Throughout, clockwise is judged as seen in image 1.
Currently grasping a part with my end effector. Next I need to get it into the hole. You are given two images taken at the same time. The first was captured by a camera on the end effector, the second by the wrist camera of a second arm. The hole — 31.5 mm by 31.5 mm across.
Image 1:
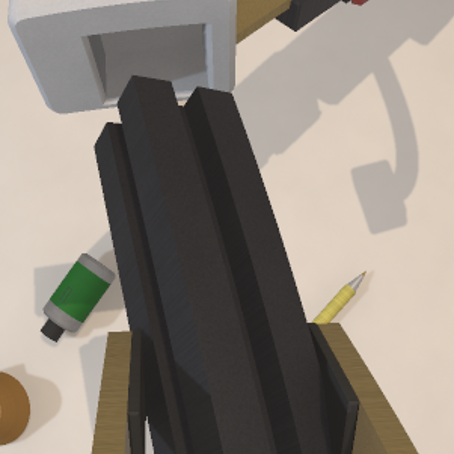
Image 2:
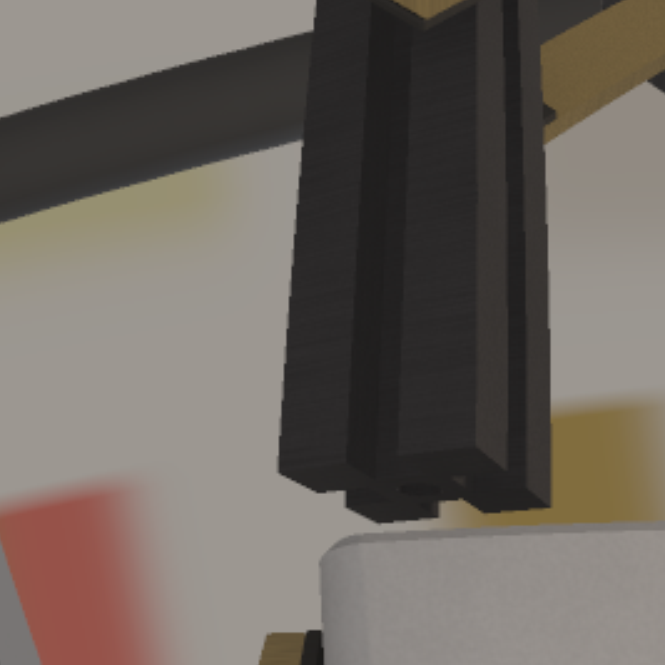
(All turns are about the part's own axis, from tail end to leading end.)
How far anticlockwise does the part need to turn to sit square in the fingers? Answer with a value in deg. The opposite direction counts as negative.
26
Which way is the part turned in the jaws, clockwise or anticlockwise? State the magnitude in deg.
26° clockwise
